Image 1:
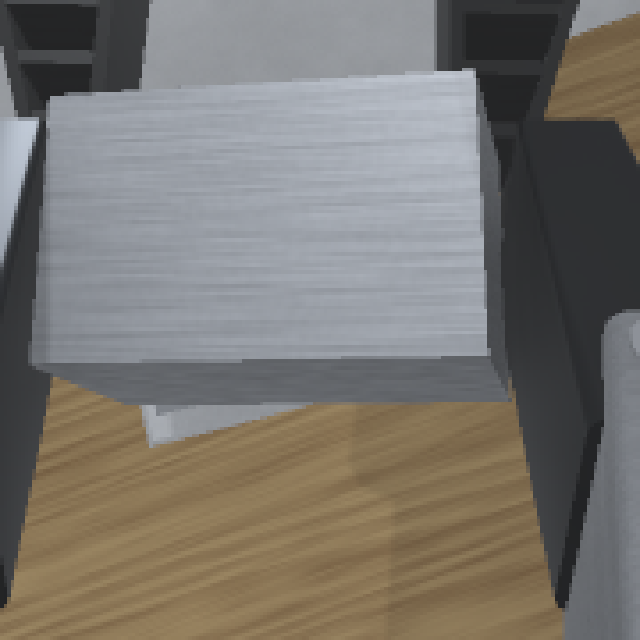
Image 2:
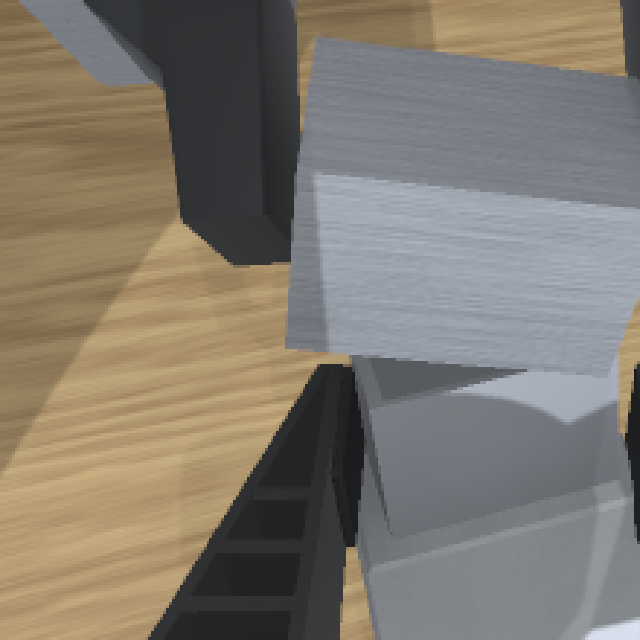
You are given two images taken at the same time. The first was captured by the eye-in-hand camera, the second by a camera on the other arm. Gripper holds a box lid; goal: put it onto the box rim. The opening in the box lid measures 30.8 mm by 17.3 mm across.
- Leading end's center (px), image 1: (315, 284)
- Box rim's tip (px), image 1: (285, 295)
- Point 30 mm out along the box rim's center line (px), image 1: (288, 281)
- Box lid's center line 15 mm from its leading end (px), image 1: (280, 246)
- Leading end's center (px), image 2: (449, 292)
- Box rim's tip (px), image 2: (477, 337)
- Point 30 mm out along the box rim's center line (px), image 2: (457, 112)
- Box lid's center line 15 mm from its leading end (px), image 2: (469, 195)
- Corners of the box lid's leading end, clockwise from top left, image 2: (303, 212), (588, 243), (606, 378), (284, 350)
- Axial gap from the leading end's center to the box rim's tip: 7 mm
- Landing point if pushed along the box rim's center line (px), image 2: (454, 342)
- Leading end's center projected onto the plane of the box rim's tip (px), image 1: (313, 287)

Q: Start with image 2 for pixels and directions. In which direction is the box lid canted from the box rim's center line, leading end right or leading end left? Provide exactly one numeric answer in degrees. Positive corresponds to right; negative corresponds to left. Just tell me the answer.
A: -13

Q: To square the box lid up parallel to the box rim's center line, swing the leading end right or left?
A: Right

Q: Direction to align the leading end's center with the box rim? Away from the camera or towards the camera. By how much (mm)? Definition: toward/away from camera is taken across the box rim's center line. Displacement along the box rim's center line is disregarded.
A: 1 mm away

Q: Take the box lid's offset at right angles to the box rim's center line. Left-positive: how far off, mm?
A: 3 mm

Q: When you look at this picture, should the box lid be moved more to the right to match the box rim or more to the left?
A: right

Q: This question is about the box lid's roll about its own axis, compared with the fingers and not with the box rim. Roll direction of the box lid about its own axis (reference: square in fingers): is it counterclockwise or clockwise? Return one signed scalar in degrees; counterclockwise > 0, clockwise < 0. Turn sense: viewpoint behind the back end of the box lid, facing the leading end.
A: -1

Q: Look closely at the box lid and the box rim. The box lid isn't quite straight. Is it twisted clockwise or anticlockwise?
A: clockwise

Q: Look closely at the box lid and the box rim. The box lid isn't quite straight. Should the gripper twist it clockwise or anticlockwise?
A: anticlockwise

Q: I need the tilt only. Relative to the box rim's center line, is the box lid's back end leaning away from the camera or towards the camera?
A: Towards

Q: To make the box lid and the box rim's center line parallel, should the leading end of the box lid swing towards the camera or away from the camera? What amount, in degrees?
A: 10 degrees towards

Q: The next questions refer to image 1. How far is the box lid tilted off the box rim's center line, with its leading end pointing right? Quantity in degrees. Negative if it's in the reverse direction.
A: 13

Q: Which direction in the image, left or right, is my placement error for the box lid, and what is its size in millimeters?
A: Right, 3 mm
